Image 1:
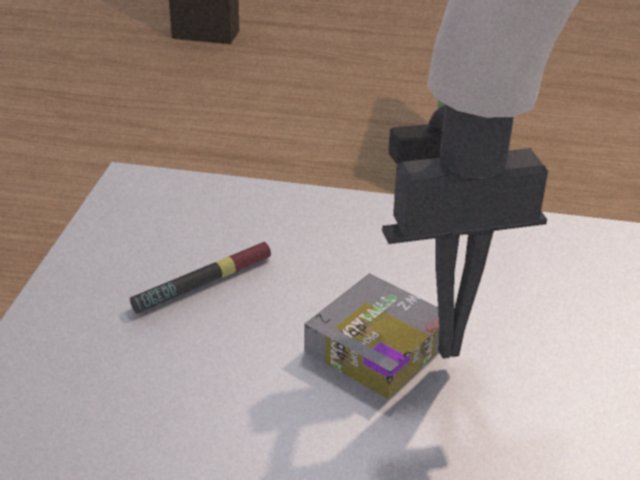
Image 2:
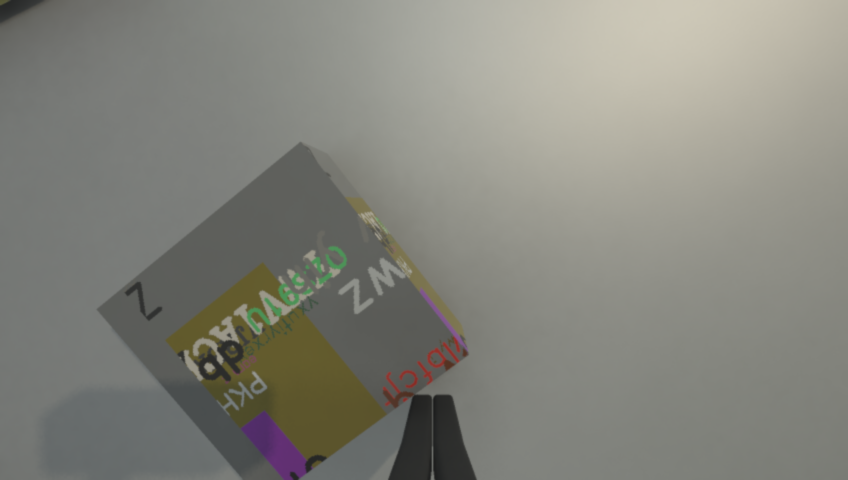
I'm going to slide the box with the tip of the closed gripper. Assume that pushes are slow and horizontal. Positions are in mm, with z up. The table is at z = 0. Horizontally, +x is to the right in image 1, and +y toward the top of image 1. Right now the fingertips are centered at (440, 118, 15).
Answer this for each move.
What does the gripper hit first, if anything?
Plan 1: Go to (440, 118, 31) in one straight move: Nothing
